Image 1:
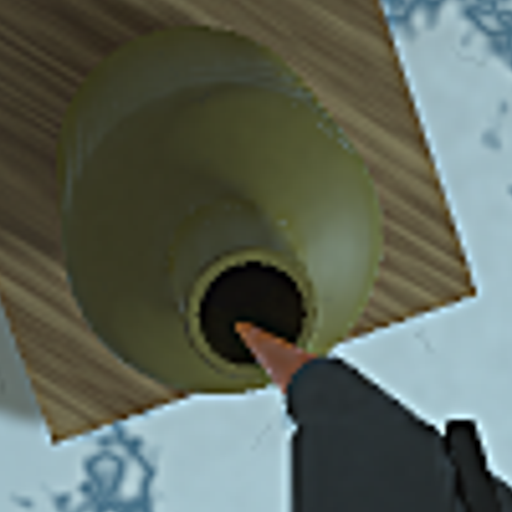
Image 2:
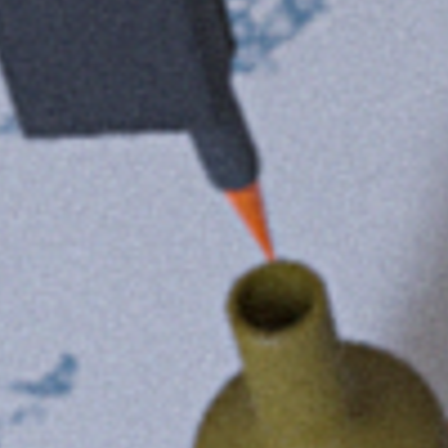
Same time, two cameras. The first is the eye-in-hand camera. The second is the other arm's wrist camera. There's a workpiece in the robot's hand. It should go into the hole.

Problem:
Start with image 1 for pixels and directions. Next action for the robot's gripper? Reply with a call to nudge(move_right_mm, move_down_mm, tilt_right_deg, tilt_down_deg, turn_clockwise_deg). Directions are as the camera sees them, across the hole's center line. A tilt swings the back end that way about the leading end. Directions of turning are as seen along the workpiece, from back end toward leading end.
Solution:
nudge(1.6, 0.4, -11, 0, 0)
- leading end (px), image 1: (241, 327)
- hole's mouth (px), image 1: (252, 314)
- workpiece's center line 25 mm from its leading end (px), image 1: (328, 399)
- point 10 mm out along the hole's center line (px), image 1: (262, 341)
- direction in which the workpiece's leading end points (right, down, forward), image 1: [-0.27, -0.16, 0.95]
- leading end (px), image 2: (271, 256)
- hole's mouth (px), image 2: (275, 299)
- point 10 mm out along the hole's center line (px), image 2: (261, 250)
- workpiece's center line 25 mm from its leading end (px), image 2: (231, 162)
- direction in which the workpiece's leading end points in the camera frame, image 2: [0.08, 0.47, 0.88]
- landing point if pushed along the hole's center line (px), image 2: (280, 288)
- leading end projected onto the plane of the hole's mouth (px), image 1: (235, 310)

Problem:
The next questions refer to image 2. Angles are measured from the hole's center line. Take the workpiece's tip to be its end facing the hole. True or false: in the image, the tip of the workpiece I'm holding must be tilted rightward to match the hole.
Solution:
False

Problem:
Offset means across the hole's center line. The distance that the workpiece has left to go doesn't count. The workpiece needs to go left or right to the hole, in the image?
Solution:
Left

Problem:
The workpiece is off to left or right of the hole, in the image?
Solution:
Right
